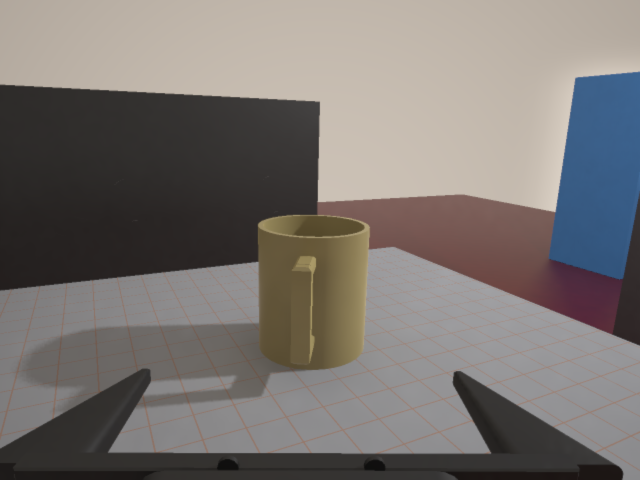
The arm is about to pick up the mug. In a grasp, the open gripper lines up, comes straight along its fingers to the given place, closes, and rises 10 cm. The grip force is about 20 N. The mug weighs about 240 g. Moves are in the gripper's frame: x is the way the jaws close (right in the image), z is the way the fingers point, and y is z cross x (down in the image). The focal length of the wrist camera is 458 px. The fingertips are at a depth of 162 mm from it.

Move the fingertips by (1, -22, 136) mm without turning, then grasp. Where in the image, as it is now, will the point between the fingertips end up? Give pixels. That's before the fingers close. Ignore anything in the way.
(307, 231)

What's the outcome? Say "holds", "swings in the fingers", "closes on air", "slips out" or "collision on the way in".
closes on air

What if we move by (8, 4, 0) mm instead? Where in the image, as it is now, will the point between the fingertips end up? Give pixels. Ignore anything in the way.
(326, 387)

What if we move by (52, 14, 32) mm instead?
(423, 367)

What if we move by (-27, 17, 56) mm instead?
(247, 346)

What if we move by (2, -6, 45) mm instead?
(309, 310)

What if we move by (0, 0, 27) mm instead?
(304, 342)

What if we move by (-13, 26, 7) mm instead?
(269, 428)

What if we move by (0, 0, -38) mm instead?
(302, 450)

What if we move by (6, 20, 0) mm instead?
(318, 425)
